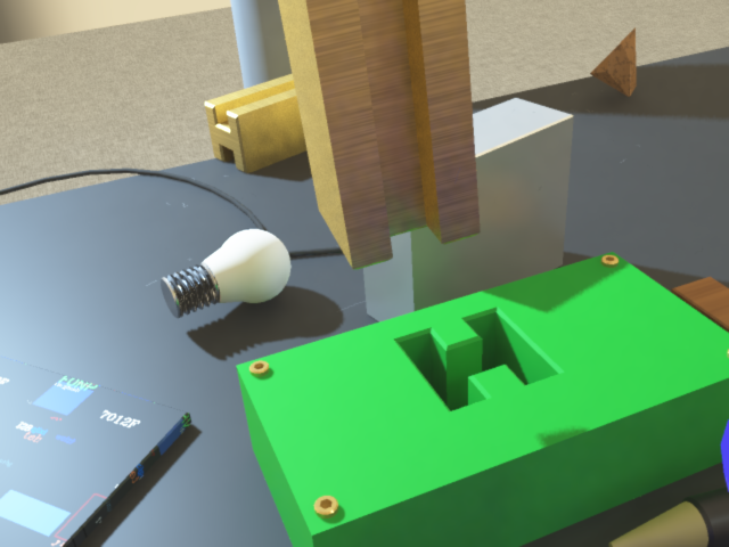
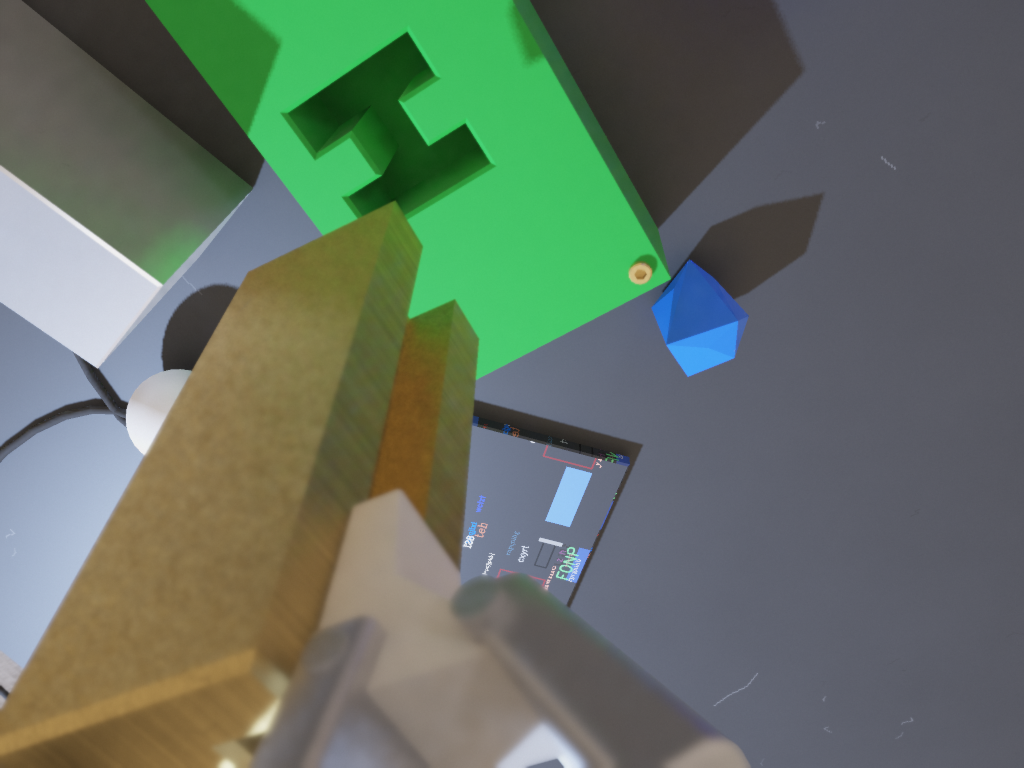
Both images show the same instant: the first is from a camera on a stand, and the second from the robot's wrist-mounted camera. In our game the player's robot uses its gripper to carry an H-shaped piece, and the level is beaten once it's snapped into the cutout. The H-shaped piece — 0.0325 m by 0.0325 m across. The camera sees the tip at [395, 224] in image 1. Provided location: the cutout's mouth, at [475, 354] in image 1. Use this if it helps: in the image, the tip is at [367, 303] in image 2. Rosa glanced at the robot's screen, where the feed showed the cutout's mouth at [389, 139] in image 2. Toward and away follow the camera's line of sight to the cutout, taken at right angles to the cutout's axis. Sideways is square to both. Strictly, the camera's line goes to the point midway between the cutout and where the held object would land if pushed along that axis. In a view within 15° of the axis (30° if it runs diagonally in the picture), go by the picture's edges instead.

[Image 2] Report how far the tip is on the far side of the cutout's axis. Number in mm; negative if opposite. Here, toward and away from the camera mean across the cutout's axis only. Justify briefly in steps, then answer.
Image 2: tip at [367, 303], cutout at [389, 139]
Image 1: tip at [395, 224], cutout at [475, 354]
Let g be the gap along the axis, d the offset away from image 2's camera, and s the offset to the right in image 2
s ≈ 11.2 mm
In image 2 it looks 28.6 mm out along the axis: 0.32 g + 0.94 d - 0.08 s = 28.6
In image 1 it looks 32.7 mm out along the axis: 0.78 g + 0.33 d - 0.53 s = 32.7
Solving: g = 42.4 mm, d = 17.0 mm
Final answer: 17.0
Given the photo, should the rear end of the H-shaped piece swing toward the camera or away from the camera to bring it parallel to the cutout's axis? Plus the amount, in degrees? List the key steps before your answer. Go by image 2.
If it were straight, the H-shaped piece would be seen about 28° from end-on
It's seen about 31° from end-on
Its rear end leans 31 - 28 = 3° away from the camera, so its tip points toward the camera
Final answer: Toward, 3°
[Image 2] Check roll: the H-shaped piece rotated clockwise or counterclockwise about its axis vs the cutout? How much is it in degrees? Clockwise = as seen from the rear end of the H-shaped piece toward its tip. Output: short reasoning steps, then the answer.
Across its tip, its midline runs from [324, 239] to [406, 361]
Matched to the cutout, that would run from [318, 243] to [412, 358]
So it's rolled about 5° clockwise
Final answer: Clockwise, 5°
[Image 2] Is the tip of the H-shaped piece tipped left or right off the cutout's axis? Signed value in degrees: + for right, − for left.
-4
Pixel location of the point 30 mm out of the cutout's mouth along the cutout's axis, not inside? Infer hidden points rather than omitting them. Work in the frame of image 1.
[476, 264]
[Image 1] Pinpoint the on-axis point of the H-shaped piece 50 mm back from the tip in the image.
[369, 30]
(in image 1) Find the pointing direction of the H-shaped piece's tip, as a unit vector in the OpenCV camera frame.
[0.14, 0.82, 0.55]
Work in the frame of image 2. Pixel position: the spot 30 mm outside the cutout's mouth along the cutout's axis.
[363, 181]
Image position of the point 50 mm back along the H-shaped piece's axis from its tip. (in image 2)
[317, 468]
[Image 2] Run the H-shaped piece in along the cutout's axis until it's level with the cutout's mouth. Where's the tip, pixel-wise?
[401, 225]
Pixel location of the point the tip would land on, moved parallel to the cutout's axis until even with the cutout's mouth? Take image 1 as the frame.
[403, 354]
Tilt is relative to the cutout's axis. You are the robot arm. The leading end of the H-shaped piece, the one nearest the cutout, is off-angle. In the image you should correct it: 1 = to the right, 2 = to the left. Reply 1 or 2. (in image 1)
2
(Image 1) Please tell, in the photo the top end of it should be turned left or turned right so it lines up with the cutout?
right
